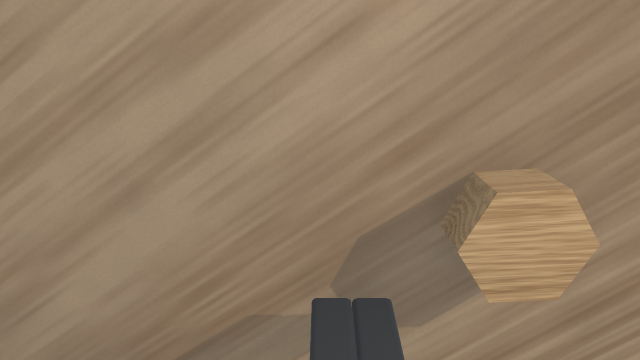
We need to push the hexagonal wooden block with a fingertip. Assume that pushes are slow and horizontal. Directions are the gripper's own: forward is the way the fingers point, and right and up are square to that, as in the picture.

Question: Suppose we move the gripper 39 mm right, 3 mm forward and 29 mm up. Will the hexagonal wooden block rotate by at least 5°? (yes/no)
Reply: yes

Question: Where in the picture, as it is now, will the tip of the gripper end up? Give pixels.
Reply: [477, 235]

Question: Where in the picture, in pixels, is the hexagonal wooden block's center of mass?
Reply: [514, 233]

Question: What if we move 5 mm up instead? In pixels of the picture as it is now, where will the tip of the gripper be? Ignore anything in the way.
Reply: [352, 302]
